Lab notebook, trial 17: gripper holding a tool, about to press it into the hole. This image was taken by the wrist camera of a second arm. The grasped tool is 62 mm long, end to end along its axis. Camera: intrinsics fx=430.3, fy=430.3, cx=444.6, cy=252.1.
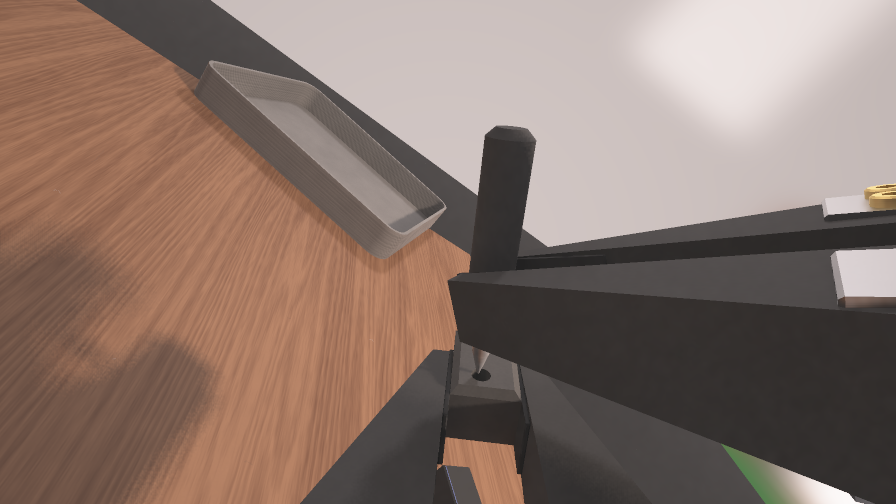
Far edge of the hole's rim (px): (481, 368)

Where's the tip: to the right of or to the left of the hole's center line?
Left

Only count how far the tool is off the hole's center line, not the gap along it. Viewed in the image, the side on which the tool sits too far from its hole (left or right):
Left
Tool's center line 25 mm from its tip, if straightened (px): (489, 287)

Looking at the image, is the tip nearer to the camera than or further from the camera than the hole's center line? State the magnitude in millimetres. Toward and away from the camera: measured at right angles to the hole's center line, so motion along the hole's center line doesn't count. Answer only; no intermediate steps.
0 mm
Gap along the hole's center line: 0 mm
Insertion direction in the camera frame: [-0.08, 0.92, 0.39]
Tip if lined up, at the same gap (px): (481, 374)
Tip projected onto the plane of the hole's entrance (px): (477, 373)
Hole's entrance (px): (481, 374)
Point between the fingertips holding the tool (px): (477, 294)
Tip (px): (477, 372)
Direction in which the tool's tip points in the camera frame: [-0.08, 0.92, 0.38]
